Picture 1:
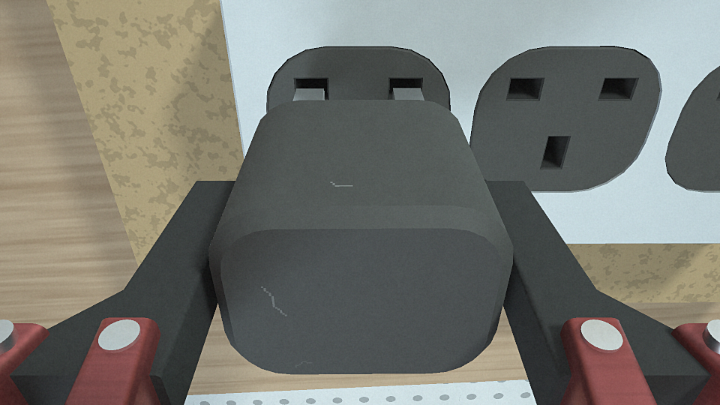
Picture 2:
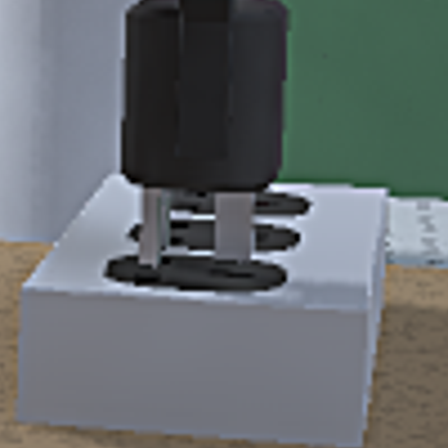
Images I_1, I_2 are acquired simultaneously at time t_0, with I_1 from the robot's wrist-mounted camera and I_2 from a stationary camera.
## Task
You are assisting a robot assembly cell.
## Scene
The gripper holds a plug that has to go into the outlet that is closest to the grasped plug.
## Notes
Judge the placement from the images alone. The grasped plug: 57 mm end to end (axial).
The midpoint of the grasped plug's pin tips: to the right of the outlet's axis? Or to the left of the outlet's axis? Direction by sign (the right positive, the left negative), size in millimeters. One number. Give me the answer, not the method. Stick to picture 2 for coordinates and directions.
0
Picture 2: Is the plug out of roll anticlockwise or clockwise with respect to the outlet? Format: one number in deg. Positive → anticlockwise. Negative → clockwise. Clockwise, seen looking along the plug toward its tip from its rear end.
0
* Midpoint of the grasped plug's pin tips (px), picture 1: (358, 133)
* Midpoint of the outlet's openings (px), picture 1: (358, 126)
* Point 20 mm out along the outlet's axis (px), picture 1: (358, 167)
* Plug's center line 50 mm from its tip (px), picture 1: (360, 275)
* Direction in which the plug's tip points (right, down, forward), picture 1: [-0.01, -0.56, 0.83]
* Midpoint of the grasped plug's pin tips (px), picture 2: (198, 259)
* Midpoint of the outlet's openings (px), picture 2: (195, 272)
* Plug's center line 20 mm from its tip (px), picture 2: (201, 169)
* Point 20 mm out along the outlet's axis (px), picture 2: (199, 182)
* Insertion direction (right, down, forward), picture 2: [-0.02, 0.99, 0.13]
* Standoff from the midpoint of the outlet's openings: 3 mm
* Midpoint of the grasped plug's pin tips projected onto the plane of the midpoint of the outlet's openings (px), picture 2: (197, 272)
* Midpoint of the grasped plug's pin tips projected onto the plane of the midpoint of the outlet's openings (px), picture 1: (358, 127)
